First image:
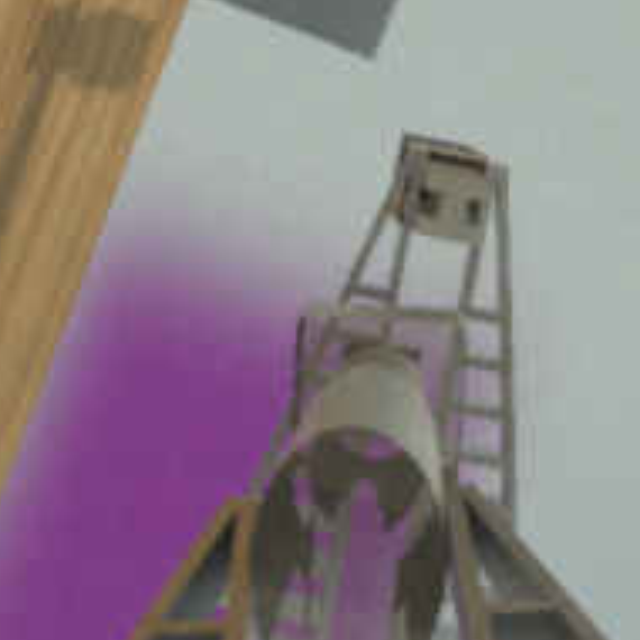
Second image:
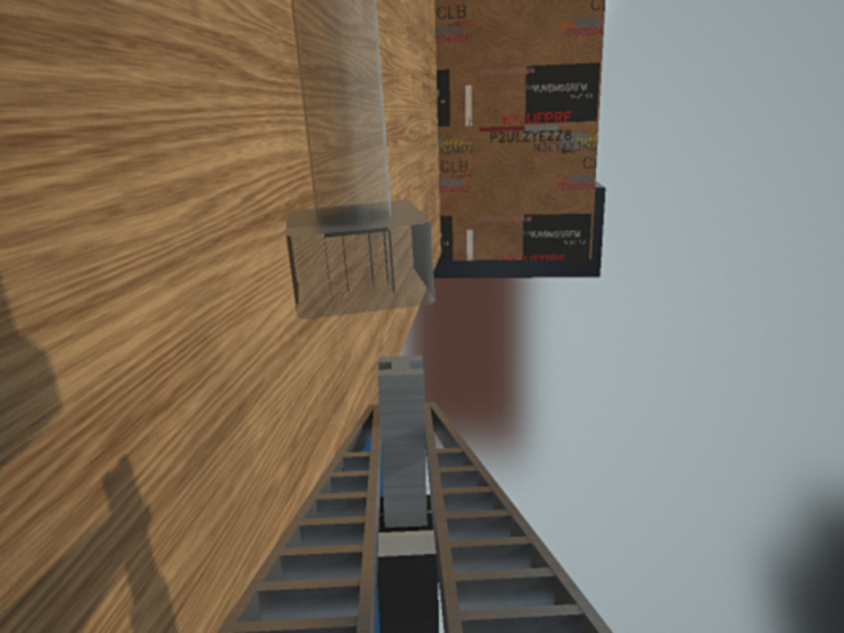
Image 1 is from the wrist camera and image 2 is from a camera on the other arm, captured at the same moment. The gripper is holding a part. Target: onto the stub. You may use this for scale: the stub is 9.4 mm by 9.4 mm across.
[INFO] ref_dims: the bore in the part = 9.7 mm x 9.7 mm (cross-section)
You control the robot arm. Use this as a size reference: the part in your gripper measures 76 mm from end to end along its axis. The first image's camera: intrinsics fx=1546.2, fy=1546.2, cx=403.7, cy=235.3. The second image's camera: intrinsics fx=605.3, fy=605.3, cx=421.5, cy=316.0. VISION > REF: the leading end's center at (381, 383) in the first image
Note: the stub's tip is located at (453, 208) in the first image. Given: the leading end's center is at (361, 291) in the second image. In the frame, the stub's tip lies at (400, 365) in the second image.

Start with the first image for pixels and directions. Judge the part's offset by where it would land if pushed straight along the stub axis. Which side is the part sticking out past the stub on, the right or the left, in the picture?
left
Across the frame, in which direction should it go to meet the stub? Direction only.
right
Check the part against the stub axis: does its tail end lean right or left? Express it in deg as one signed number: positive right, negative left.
-2
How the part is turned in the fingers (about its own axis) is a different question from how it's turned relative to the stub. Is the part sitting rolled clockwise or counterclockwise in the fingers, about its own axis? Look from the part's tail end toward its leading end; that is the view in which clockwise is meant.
Clockwise
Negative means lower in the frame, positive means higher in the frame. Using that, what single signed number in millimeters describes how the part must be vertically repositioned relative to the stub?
+20.7 mm
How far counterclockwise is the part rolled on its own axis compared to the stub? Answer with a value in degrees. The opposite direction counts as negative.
8
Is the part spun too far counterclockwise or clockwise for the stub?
Counterclockwise
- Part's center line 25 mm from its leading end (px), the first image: (373, 426)
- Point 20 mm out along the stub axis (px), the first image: (461, 219)
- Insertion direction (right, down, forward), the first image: [-0.02, -0.09, 1.00]
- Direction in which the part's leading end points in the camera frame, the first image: [0.02, -0.09, 1.00]
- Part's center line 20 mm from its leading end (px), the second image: (349, 163)
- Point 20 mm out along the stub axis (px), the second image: (397, 272)
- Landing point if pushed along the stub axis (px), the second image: (368, 420)
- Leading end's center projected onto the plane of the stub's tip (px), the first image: (380, 352)
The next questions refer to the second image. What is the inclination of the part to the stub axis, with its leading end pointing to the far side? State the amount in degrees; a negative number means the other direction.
1
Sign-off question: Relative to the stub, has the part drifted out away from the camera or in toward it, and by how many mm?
In toward the camera, 22.2 mm
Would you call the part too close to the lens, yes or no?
Yes
